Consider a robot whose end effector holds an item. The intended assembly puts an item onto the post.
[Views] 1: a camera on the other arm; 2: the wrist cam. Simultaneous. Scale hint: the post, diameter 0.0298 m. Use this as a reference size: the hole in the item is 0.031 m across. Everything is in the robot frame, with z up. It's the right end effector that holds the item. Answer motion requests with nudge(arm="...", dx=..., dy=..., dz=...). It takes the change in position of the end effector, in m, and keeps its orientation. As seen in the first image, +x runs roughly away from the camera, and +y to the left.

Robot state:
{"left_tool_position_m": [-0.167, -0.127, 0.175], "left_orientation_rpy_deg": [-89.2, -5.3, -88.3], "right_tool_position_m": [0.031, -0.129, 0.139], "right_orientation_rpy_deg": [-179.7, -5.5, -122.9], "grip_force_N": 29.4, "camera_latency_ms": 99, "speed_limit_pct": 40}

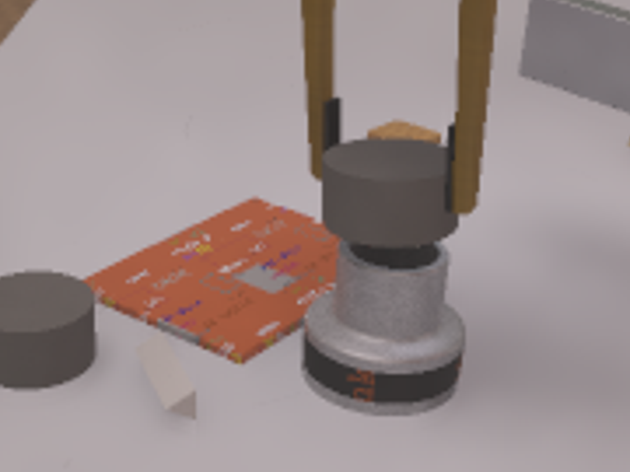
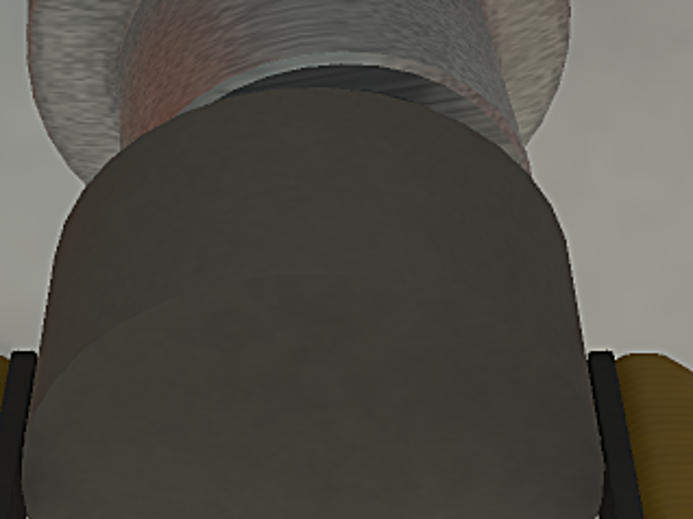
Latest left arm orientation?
[-89.2, -5.3, -88.3]
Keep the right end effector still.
nudge(arm="right", dx=0.000, dy=0.000, dz=0.000)
